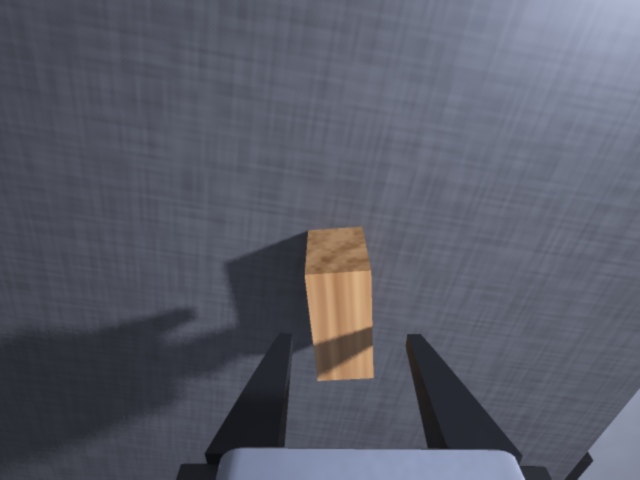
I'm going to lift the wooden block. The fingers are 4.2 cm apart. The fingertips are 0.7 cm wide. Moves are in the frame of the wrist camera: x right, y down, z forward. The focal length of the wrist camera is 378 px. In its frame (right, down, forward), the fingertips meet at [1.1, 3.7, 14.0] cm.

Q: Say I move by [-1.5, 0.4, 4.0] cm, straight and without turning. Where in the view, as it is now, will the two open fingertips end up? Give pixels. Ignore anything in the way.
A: [267, 325] and [355, 326]

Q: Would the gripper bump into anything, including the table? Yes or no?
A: Yes

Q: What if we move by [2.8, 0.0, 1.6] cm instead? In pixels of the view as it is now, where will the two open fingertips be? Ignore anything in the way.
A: [364, 329] and [466, 329]

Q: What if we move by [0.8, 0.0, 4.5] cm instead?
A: [316, 315] and [402, 315]

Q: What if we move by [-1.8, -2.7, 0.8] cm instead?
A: [247, 263] and [354, 264]

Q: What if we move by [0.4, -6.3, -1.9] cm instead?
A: [302, 156] and [433, 156]

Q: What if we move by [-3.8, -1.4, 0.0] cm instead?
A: [189, 300] and [303, 300]

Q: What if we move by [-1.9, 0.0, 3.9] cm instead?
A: [257, 317] and [346, 317]
